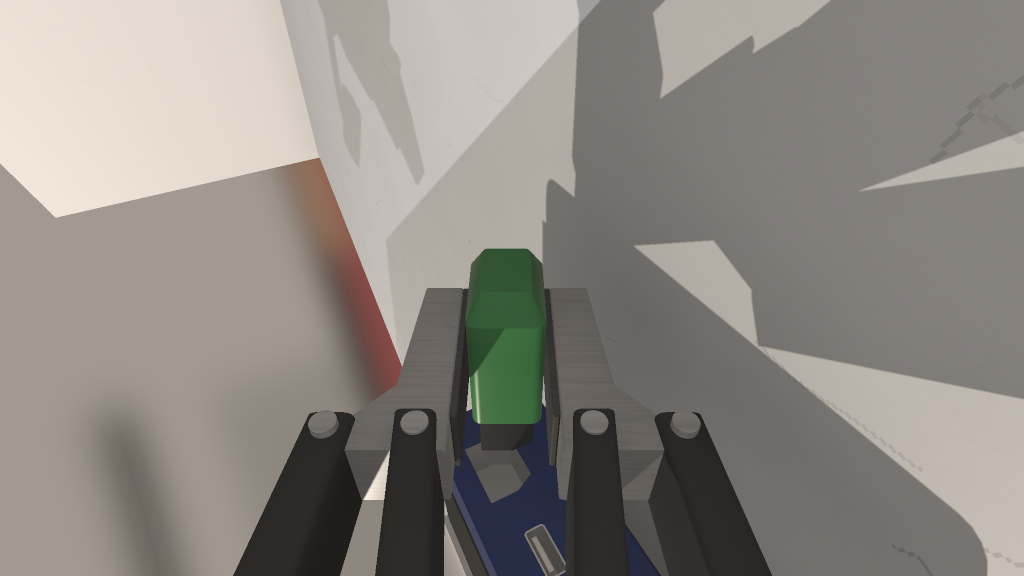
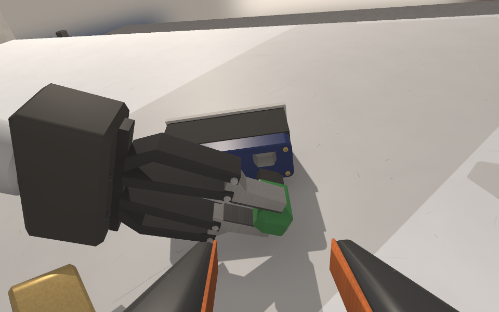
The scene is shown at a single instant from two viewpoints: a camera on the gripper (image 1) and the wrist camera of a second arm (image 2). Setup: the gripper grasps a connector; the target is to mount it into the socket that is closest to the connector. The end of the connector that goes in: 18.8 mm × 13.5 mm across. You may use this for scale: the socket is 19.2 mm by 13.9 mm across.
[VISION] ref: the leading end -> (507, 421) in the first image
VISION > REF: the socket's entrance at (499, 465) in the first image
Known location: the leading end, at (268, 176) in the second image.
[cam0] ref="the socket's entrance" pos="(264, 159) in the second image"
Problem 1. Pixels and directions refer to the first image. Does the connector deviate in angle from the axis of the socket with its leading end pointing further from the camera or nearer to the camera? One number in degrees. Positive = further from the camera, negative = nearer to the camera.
-1

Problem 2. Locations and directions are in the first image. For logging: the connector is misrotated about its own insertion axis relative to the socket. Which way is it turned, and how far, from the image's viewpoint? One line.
clockwise 27 degrees

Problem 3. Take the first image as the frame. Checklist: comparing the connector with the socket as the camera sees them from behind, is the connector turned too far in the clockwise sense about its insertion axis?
Yes

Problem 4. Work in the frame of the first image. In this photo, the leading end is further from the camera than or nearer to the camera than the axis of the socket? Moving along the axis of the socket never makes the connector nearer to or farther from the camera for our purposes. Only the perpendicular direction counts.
Further

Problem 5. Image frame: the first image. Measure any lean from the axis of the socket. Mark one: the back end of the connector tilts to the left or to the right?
right
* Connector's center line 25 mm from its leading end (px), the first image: (506, 358)
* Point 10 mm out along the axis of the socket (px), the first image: (497, 445)
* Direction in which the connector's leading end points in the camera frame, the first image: [0.00, 0.78, 0.63]
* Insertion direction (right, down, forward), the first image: [0.04, 0.77, 0.64]
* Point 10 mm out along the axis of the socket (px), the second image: (265, 167)
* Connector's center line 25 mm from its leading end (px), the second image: (270, 199)
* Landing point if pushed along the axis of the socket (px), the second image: (266, 163)
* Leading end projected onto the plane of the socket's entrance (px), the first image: (509, 457)

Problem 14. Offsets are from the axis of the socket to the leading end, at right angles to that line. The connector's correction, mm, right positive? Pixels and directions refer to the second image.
-1.0 mm

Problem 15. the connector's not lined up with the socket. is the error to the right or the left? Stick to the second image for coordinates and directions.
to the right

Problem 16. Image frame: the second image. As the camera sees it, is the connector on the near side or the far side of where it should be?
the far side

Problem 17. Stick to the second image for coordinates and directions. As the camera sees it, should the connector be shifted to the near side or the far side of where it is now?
the near side

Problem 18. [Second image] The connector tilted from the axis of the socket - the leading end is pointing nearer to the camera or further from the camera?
Nearer

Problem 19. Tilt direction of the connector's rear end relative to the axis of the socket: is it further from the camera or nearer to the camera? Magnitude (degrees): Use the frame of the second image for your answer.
2° further
